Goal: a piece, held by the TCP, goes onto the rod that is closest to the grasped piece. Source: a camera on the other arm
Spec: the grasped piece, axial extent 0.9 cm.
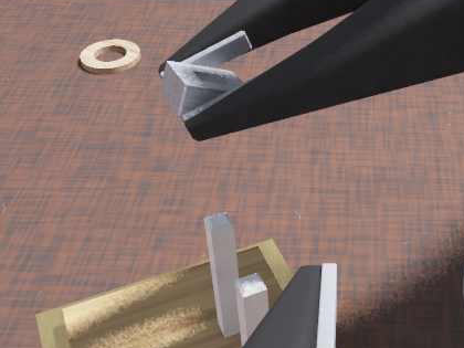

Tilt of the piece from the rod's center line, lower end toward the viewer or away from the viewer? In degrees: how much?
Toward, 15°
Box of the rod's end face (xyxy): [207, 212, 228, 226]
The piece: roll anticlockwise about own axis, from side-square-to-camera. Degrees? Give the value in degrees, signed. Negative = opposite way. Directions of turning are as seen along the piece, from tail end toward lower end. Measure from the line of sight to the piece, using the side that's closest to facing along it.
22
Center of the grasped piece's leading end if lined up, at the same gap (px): (204, 107)
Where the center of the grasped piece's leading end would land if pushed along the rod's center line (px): (216, 220)
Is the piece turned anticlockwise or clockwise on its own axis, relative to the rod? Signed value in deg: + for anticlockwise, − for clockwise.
-1
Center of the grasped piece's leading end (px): (202, 108)
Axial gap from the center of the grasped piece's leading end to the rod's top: 41.4 mm
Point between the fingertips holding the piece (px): (174, 103)
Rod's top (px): (218, 219)
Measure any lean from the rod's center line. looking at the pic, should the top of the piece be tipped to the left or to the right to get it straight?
left
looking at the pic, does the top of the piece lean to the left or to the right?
right
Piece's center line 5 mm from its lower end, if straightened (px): (200, 92)
